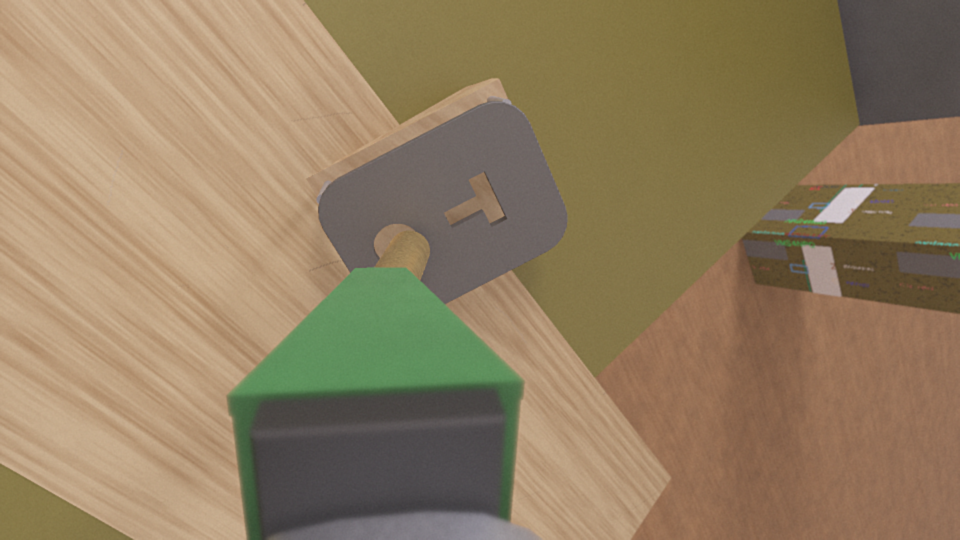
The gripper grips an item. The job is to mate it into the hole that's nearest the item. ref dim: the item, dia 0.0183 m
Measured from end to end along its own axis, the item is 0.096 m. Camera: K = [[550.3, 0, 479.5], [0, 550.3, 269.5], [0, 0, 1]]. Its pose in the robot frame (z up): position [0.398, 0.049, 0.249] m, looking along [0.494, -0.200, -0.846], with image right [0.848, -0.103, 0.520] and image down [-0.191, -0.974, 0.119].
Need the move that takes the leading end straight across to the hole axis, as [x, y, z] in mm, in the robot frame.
[-4.8, 0.8, -1.8]
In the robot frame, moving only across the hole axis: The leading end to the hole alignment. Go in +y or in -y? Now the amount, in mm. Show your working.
Move right ≈ -5.1 mm, along [0.92, 0.01, 0.38]
Move away from the camera ≈ -0.8 mm, along [0.07, -0.99, -0.14]
y: -5.1 × 0.01 + -0.8 × -0.99 = 0.7 mm
Final answer: +y, 0.7 mm
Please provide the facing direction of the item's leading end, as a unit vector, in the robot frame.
[0.55, 0.13, -0.82]
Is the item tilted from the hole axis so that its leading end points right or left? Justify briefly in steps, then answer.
Leading end at [409, 250]
10 mm back along its center line: [406, 257]
If it were straight, that would be at [410, 257]
The difference has a component of 4.6 px left
At about 2.33 px/mm, that's 4.6 / 2.33 = 2.0 mm
Its tail end leans asin(2.0 / 10) = 12° that way, so its leading end points right
Final answer: Right
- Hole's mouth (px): [397, 246]
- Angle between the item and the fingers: 11°
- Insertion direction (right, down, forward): [-0.17, -0.34, 0.93]
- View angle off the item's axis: 19°
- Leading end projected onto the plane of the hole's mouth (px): [409, 246]
